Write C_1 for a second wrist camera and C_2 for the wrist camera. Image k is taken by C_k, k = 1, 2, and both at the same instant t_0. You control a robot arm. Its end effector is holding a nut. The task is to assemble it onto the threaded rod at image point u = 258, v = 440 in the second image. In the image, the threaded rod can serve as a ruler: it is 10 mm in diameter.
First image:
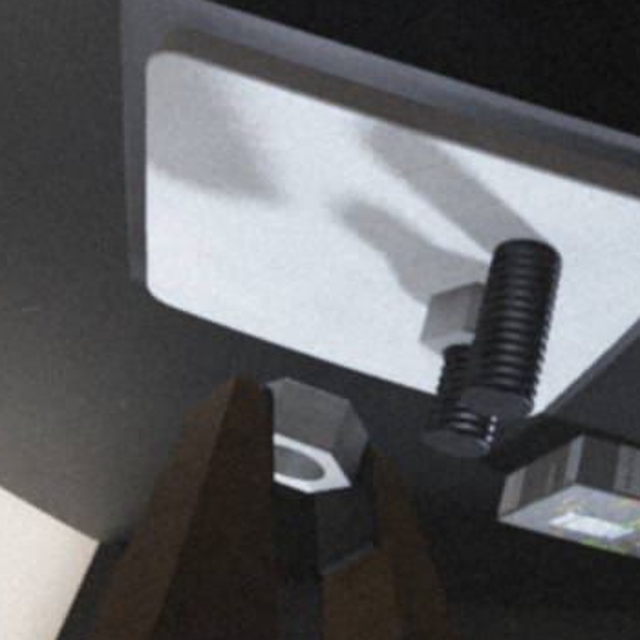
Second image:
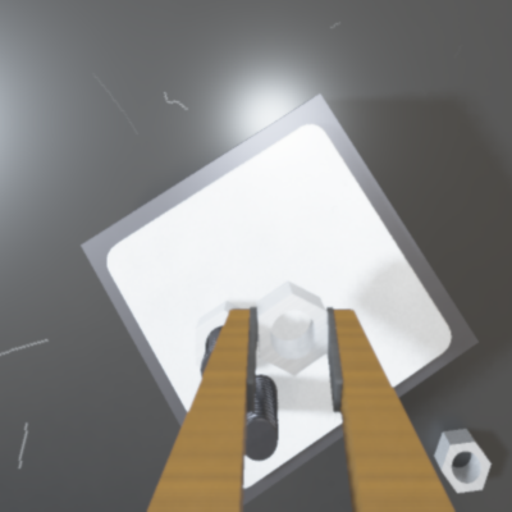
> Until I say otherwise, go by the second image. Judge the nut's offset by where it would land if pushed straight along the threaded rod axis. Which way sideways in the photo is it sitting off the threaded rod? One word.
right
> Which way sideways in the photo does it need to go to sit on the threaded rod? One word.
left
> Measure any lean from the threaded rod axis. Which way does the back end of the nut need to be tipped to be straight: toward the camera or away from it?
The back end needs to be tipped toward the camera.
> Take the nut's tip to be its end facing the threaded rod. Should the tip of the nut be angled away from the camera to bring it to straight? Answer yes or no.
yes
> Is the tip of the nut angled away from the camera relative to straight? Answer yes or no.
no
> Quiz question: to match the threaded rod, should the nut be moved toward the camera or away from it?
Away from it
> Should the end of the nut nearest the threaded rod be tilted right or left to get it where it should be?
right
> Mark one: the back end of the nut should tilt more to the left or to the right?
left
